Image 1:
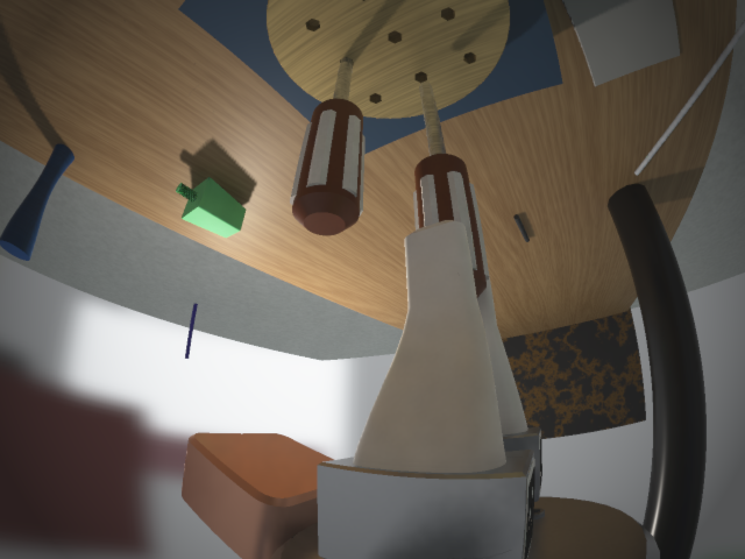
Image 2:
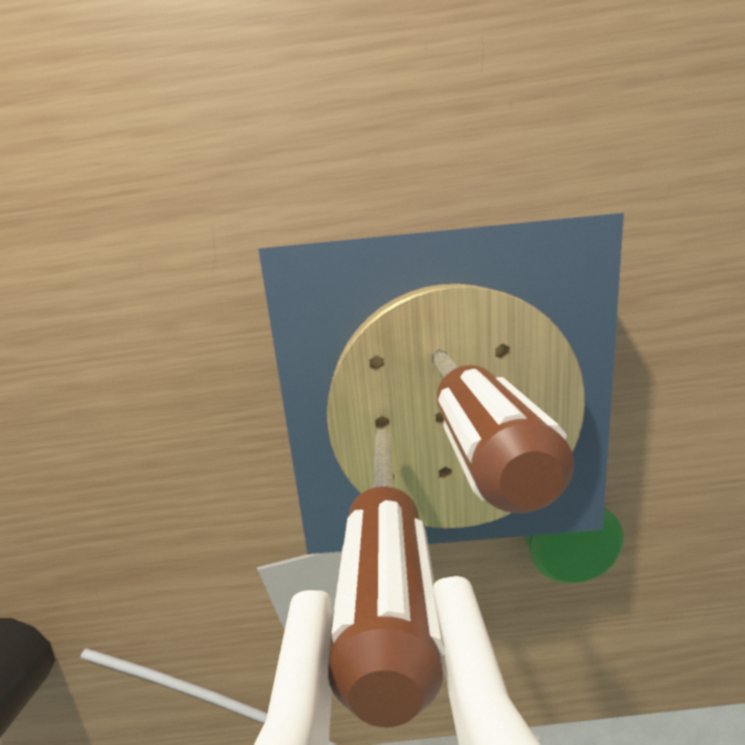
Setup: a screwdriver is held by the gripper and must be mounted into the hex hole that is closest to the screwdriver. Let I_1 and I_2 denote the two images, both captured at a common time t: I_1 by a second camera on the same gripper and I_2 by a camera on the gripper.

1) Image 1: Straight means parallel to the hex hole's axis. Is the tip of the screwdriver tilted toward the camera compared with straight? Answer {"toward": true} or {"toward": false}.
{"toward": true}

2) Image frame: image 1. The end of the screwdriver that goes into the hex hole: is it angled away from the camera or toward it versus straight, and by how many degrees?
Toward the camera, 2°

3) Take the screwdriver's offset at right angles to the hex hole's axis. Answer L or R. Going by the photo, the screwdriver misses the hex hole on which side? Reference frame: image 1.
R

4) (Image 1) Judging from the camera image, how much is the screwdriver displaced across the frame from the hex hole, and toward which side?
0.7 mm toward the right

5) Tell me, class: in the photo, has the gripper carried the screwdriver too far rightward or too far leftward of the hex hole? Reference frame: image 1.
It has carried it too far rightward.

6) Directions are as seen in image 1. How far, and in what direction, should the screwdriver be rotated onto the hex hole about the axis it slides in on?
22 degrees counterclockwise

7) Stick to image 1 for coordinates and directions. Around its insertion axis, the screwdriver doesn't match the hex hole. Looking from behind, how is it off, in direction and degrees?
Clockwise by 22°
